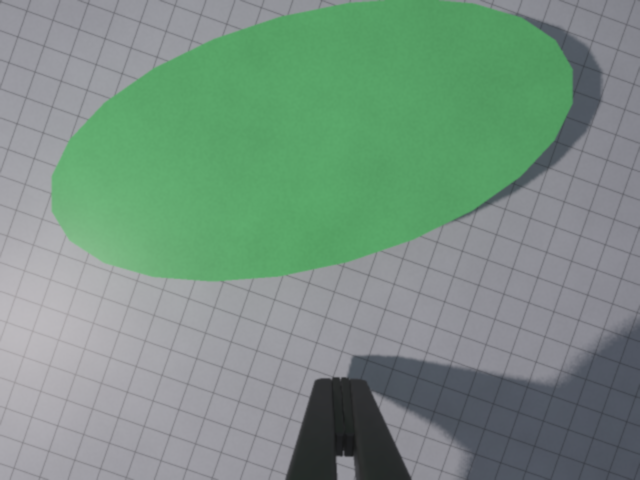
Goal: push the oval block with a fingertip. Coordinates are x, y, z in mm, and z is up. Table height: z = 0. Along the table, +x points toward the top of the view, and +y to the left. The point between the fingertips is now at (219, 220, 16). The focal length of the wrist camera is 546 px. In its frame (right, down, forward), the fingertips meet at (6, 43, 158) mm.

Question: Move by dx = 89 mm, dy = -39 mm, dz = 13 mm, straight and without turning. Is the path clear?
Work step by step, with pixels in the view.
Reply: Path of the gripper's tip: (339, 387) to (488, 65)
Height above the table: 16 mm to 29 mm
After 42 mm, a finger hits the oval block at (377, 248).
Answer: No
